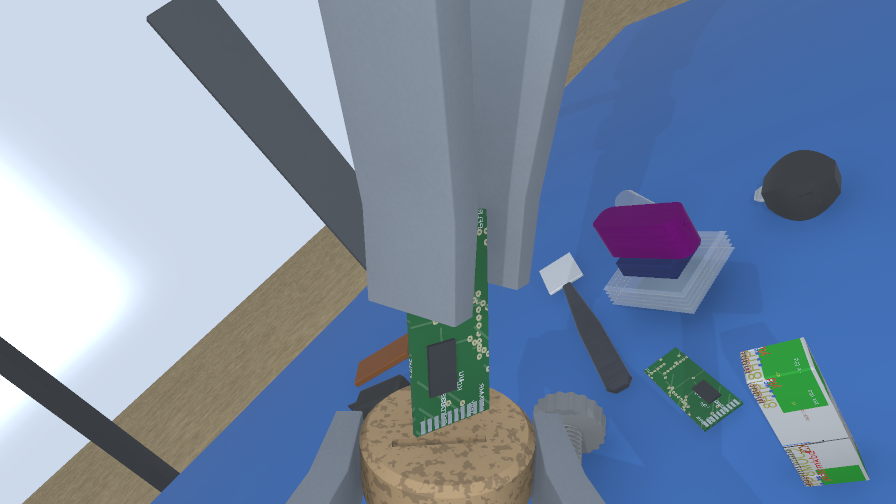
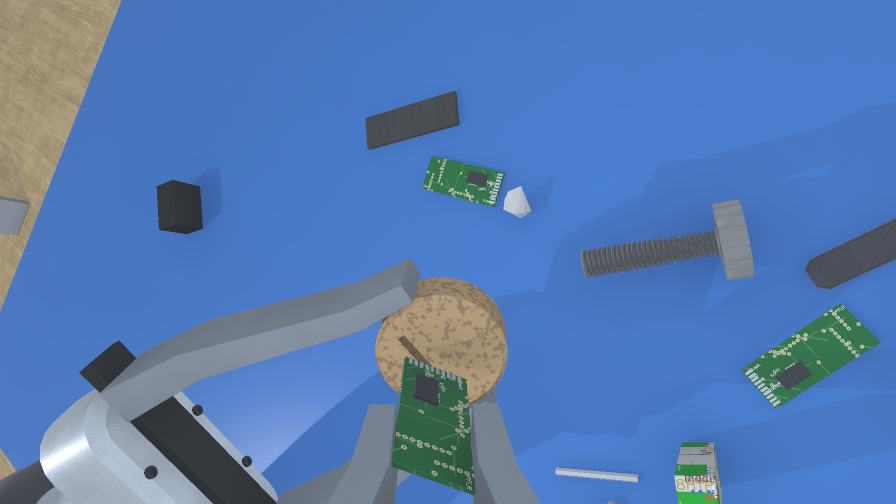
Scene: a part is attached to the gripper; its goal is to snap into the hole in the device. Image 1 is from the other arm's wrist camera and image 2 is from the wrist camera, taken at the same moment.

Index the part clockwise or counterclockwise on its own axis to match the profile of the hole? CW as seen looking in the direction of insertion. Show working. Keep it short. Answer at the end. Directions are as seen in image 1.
Across its leading end, its midline runs from (414, 436) to (487, 408)
Matched to the hole, that would run from (408, 425) to (496, 418)
So it's rolled about 29° counterclockwise
Final answer: clockwise
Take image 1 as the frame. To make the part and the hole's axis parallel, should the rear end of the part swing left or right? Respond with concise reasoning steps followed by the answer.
Leading end at (452, 421)
20 mm back along its center line: (450, 350)
If it were straight, that would be at (453, 354)
The difference has a component of 3.2 px left
At about 4.02 px/mm, that's 3.2 / 4.02 = 0.8 mm
Its rear end leans asin(0.8 / 20) = 2° that way, so its leading end points right
Final answer: right
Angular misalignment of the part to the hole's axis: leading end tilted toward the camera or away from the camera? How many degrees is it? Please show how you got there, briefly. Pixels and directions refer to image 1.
If it were straight, the part would be seen about 52° from end-on
It's seen about 58° from end-on
Its rear end leans 58 - 52 = 6° away from the camera, so its leading end points toward the camera
Final answer: 6 deg toward
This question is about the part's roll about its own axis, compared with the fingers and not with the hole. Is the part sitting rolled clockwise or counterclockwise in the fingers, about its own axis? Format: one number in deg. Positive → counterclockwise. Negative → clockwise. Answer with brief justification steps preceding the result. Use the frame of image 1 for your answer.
Across its leading end, its midline runs from (414, 436) to (487, 408)
Square in the fingers, that would run from (427, 444) to (475, 402)
So it's rolled about 23° clockwise
Final answer: -23
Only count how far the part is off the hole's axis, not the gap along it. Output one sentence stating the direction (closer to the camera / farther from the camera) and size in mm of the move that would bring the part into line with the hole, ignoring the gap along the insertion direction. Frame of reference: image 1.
Move it 3.3 mm closer to the camera.
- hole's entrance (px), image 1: (439, 440)
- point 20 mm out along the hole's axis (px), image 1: (439, 373)
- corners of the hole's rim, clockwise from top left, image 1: (392, 439), (485, 434), (486, 442), (392, 446)
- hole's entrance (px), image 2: (422, 361)
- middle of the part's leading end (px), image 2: (435, 369)
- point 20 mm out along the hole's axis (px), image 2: (416, 396)
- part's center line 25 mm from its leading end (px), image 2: (434, 410)
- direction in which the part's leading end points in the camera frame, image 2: [-0.02, -0.29, 0.96]
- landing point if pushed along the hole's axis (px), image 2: (435, 364)
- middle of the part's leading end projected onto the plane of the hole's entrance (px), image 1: (452, 432)
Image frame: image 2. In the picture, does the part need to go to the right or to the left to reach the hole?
It needs to go to the left.
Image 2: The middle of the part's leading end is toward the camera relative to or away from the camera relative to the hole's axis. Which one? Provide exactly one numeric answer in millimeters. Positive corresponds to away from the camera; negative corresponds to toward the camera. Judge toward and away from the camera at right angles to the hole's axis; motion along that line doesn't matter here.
0.4
